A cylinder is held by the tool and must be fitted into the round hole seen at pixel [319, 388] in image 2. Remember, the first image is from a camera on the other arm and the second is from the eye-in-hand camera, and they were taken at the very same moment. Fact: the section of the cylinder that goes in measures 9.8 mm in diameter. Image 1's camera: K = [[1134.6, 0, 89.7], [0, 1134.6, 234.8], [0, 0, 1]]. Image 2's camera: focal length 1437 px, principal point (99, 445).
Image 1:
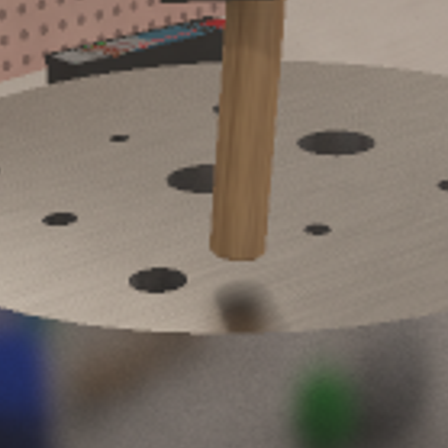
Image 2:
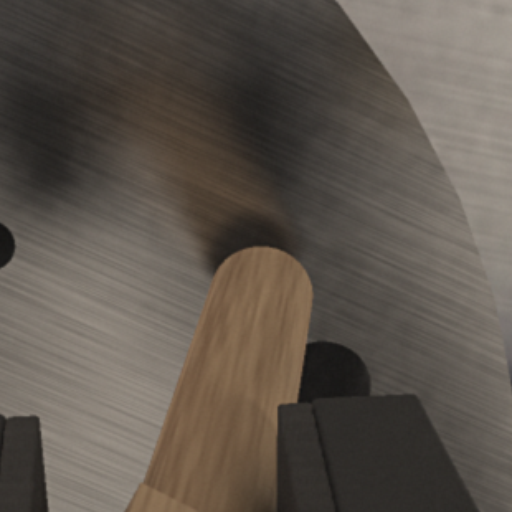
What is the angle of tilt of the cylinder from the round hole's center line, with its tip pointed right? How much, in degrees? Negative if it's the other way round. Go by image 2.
9.1
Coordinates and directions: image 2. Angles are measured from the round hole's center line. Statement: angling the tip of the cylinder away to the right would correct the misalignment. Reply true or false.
false
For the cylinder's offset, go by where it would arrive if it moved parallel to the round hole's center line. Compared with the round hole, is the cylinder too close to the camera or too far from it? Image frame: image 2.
Too close
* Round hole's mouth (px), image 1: (157, 280)
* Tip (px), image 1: (236, 255)
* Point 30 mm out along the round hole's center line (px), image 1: (150, 120)
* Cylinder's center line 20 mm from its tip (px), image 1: (245, 143)
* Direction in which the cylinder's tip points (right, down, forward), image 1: [-0.04, 0.96, 0.27]
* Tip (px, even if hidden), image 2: (262, 292)
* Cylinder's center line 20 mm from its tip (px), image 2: (242, 373)
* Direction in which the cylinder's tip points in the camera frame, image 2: [0.18, -0.44, 0.88]
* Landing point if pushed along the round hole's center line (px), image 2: (258, 275)
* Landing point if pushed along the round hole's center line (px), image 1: (237, 279)
